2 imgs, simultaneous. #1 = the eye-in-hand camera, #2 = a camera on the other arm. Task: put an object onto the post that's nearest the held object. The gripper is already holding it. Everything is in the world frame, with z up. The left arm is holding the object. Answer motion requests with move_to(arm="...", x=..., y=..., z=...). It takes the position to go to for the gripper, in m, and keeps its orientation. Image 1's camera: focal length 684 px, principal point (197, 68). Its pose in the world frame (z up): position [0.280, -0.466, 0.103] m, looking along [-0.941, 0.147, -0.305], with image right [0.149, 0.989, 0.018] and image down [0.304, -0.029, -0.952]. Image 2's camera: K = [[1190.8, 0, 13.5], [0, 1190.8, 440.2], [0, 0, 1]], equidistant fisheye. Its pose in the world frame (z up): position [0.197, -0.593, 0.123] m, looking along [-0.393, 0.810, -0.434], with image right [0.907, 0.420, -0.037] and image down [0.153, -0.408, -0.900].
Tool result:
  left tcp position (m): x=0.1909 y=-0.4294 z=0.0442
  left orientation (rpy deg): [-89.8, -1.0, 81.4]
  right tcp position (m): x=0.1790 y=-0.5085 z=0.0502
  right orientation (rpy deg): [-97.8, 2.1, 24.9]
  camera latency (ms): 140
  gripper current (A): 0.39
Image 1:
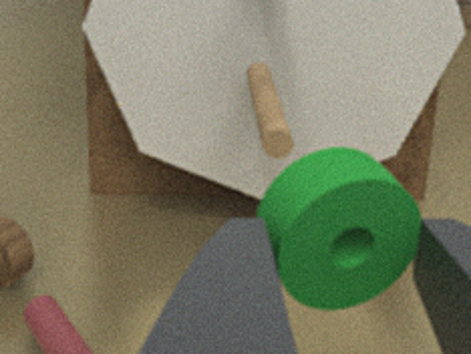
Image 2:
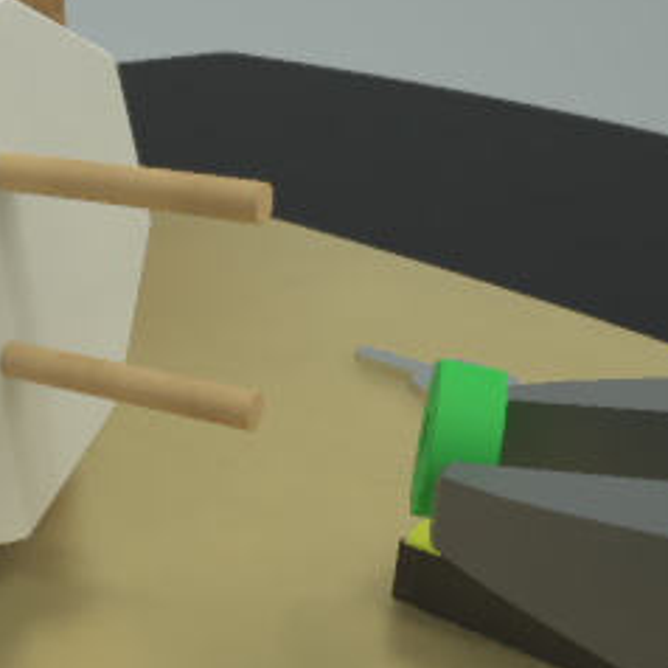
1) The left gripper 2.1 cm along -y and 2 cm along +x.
move_to(arm="left", x=0.2109, y=-0.4504, z=0.0442)
